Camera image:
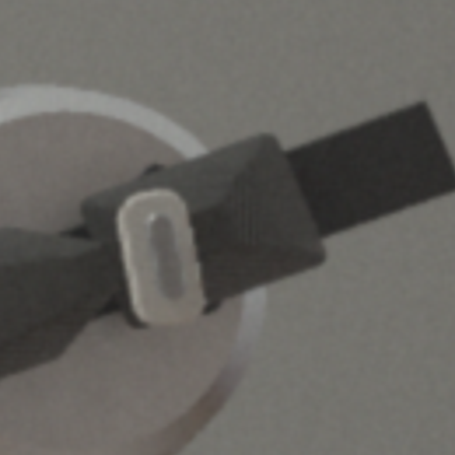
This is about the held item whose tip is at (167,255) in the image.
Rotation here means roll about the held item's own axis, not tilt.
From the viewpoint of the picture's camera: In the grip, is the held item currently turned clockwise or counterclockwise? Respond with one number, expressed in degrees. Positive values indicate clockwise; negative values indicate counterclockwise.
11
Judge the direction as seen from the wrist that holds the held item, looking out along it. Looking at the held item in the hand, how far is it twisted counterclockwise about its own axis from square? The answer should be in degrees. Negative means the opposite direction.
11
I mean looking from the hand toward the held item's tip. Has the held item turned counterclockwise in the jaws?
Yes
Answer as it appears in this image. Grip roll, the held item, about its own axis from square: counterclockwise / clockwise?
Clockwise
